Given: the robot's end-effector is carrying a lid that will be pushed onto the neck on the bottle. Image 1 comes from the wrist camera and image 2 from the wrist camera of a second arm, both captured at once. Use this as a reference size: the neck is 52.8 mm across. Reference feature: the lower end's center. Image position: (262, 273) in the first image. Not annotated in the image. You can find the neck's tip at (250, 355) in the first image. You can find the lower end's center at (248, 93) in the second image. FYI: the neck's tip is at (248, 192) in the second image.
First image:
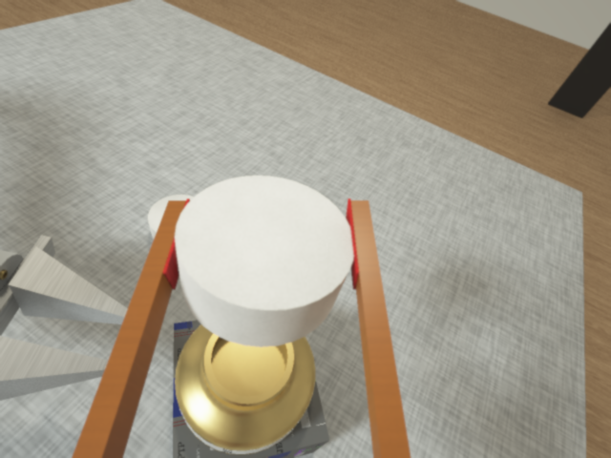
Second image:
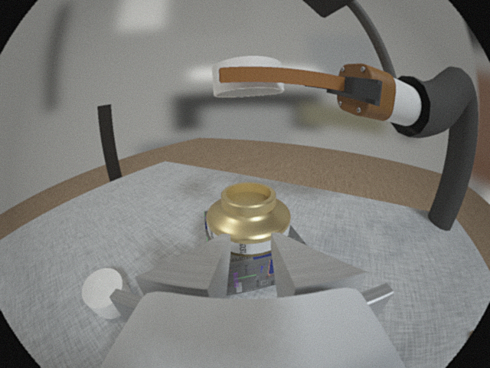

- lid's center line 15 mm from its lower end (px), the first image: (266, 247)
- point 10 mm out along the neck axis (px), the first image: (251, 348)
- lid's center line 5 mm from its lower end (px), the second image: (248, 87)
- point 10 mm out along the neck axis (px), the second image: (248, 182)
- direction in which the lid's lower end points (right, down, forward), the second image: [0.08, 0.92, 0.38]
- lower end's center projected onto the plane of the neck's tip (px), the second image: (249, 192)
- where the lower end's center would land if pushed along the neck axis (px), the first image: (249, 357)

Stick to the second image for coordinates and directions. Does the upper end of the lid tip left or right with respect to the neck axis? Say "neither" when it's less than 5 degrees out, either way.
neither

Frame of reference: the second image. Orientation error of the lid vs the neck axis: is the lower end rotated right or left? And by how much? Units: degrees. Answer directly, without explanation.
3 degrees right

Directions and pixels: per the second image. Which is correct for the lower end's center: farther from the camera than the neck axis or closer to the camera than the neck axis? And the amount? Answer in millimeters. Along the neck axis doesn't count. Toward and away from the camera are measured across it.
0.1 mm closer

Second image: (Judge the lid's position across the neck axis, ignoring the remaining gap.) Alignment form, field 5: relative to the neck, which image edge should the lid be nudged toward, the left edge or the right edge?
Left edge

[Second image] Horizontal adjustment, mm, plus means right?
-1.4 mm
